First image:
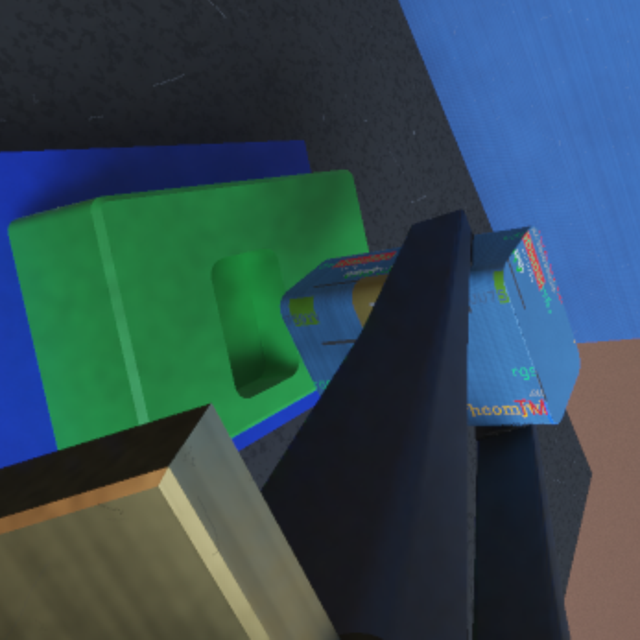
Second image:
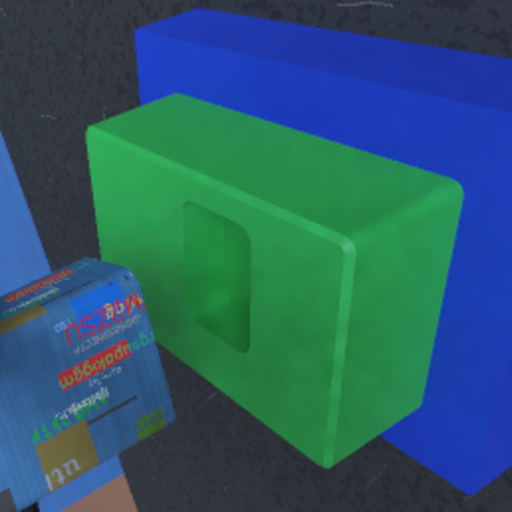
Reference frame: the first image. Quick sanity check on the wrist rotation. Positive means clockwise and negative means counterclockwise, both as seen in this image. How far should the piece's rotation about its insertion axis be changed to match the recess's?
17°

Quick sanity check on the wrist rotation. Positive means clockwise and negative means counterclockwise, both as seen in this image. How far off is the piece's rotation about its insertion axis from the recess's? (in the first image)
-17°

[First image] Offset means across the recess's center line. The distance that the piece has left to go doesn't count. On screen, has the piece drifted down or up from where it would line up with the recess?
Down

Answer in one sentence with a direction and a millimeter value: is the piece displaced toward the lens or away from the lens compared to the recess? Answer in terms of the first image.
It is displaced 10.5 mm toward the lens.

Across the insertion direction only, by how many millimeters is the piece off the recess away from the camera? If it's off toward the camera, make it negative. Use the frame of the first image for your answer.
-10.5 mm
